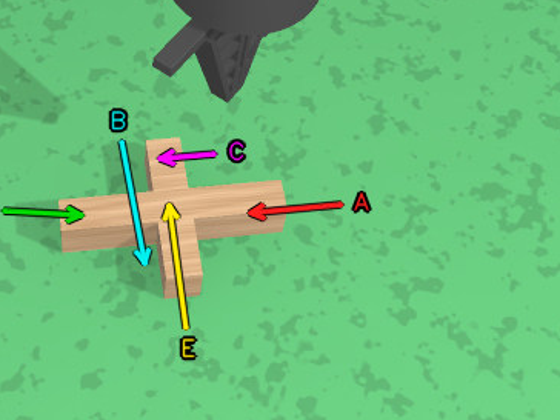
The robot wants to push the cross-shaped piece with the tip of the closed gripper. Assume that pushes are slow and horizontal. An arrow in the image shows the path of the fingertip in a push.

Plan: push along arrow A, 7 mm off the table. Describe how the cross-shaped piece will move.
It slides along with almost no turn.
